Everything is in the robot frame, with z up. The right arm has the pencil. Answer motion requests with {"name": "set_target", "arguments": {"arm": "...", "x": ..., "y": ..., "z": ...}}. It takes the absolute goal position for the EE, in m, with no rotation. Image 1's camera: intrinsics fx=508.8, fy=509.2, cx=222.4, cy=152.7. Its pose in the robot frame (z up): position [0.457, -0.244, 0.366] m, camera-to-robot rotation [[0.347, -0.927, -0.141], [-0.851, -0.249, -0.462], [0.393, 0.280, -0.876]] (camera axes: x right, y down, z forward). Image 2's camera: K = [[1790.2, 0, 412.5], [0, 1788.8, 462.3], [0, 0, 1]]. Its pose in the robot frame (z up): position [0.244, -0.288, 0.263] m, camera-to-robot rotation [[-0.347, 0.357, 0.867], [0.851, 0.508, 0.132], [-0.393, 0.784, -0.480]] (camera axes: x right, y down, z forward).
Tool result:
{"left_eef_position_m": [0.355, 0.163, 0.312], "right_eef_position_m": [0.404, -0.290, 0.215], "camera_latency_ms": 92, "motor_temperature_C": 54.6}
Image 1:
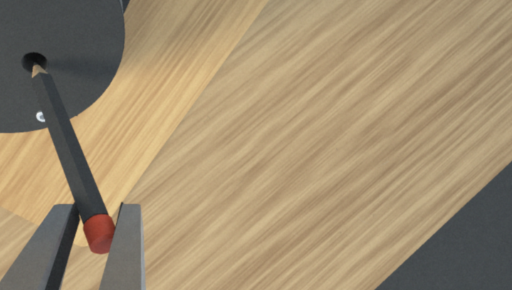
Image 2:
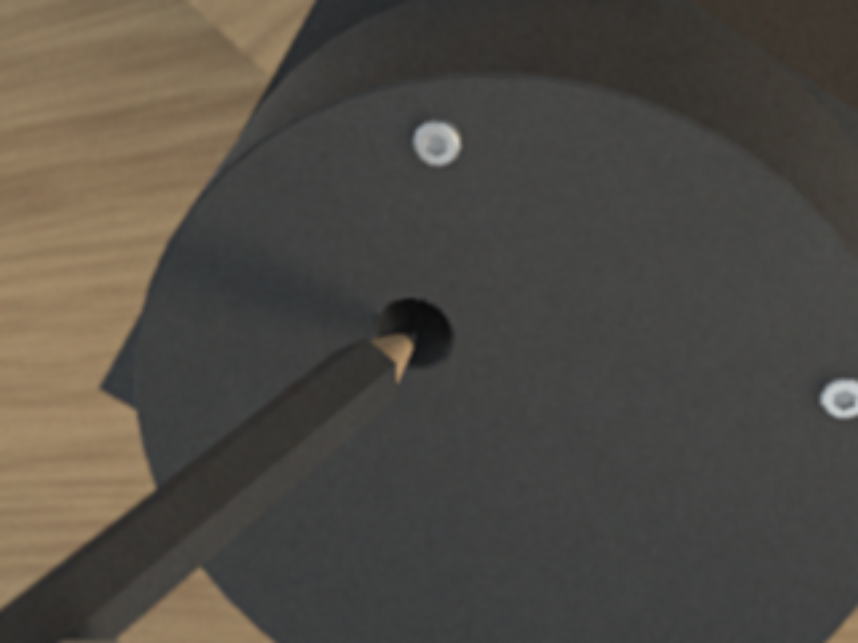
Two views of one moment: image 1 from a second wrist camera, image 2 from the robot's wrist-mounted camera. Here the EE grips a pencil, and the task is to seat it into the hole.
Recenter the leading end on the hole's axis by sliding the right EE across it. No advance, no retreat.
{"name": "set_target", "arguments": {"arm": "right", "x": 0.404, "y": -0.290, "z": 0.215}}
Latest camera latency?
92 ms
